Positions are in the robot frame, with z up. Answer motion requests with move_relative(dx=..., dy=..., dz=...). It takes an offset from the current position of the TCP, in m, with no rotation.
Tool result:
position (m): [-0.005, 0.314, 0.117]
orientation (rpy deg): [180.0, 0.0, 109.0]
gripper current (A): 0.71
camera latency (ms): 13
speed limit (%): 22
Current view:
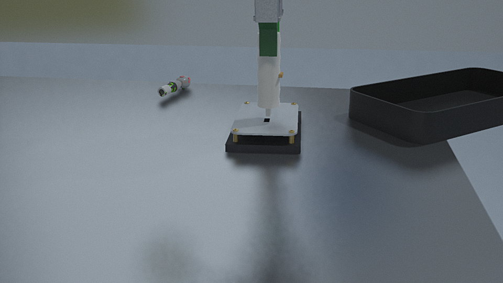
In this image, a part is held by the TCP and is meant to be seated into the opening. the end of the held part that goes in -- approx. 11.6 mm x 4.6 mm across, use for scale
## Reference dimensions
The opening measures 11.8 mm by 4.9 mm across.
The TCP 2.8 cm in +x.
move_relative(dx=0.028, dy=0.000, dz=0.000)
